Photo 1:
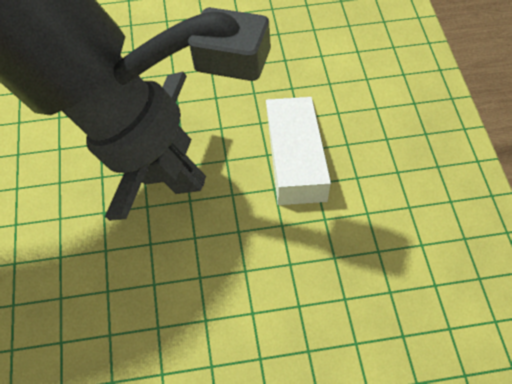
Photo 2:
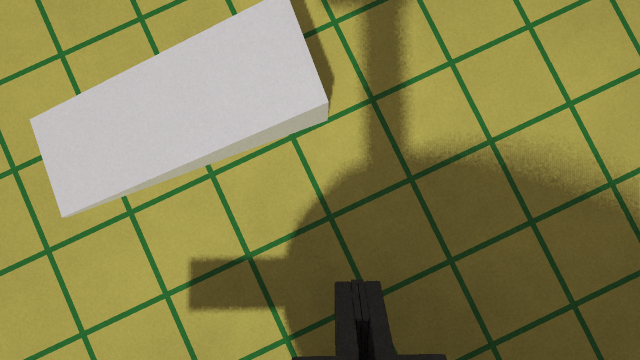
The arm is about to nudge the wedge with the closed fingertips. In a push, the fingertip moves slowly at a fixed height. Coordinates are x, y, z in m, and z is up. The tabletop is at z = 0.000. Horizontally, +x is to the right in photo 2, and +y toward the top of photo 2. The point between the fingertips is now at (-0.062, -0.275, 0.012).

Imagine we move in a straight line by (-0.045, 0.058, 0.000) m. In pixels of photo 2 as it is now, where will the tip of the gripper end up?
(217, 126)

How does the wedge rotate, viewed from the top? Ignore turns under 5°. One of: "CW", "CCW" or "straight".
straight

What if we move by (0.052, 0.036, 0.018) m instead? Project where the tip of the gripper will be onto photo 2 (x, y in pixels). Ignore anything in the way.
(551, 190)

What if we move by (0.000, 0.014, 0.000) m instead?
(356, 263)
